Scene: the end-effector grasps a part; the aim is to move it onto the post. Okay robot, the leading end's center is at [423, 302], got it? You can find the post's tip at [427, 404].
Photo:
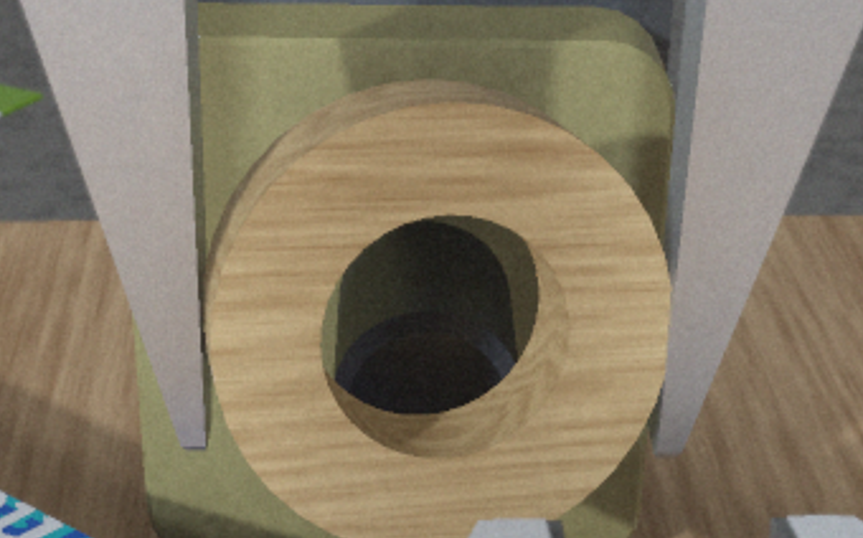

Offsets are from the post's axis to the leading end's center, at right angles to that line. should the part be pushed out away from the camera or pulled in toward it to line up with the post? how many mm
pushed out away from the camera, 17.4 mm
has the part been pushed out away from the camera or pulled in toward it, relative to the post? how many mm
pulled in toward the camera, 17.4 mm
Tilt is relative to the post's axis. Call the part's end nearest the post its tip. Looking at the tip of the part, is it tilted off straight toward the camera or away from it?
Away
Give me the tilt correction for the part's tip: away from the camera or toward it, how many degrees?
Toward the camera, 8°
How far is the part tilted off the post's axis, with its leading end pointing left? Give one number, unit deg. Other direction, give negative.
10
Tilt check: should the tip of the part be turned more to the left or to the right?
right
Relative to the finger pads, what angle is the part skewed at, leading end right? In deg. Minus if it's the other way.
-9
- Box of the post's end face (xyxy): [348, 333, 506, 472]
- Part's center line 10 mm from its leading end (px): [438, 327]
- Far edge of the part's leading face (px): [434, 505]
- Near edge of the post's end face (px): [425, 333]
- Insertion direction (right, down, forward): [-0.01, -0.53, 0.85]
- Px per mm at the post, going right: 8.1
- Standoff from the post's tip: 7.6 mm
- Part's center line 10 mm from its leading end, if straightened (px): [424, 341]
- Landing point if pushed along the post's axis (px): [422, 275]
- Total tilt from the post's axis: 13°
